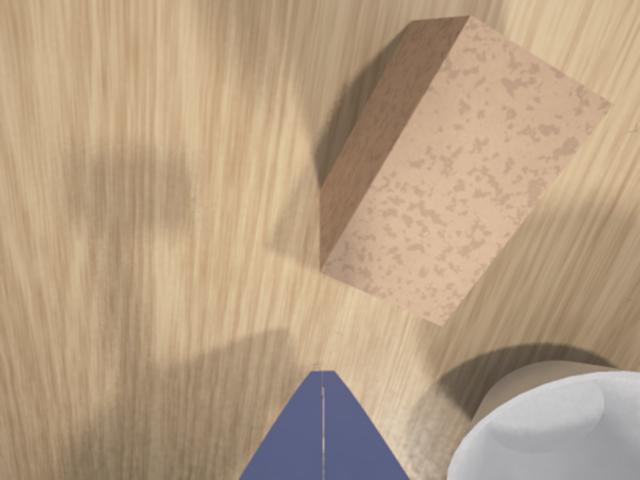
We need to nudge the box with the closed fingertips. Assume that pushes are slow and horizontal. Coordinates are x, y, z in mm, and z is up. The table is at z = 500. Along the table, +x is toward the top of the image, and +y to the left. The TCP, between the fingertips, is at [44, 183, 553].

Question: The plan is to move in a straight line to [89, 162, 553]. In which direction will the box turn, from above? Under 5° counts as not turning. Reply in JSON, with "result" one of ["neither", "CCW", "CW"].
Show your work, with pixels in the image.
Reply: The push goes from [322, 377] to [392, 261].
In the image, it goes mostly up.
The center of mass is at [425, 159]. Projected to the push's height, it's at [440, 179].
The push's line passes through the center of mass.
Pushing up, through the center of mass, slides it with almost no turn.
Answer: {"result": "neither"}
